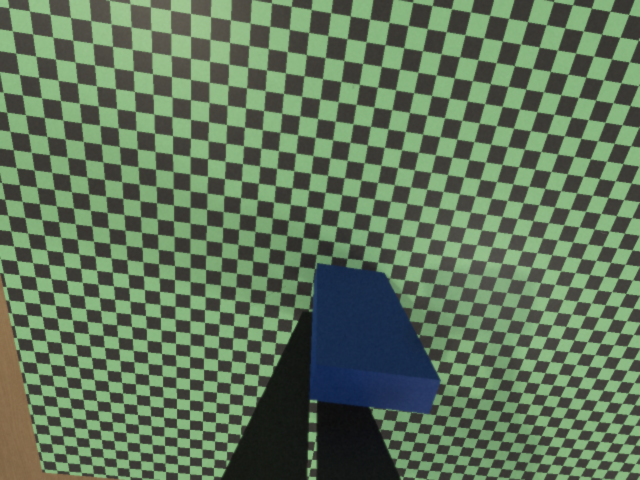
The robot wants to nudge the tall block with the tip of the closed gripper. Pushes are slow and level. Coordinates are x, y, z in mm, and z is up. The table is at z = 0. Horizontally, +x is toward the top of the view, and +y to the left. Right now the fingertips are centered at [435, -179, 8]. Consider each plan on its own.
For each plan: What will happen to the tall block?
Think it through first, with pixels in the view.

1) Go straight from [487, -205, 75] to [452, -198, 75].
Center of mass: [357, 317]
Path: [393, 291] to [366, 381]
The push is 75 mm up, and the edge of the base is 7 mm past the center of mass.
Tipping takes table friction over about 0.1, and most tables have more.
Answer: It starts to tip over.

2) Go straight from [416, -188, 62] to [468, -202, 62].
Center of mass: [357, 317]
Path: [332, 427] to [374, 323]
The push is 62 mm up, and the edge of the base is 7 mm past the center of mass.
Tipping takes table friction over about 0.1, and most tables have more.
Answer: It starts to tip over.
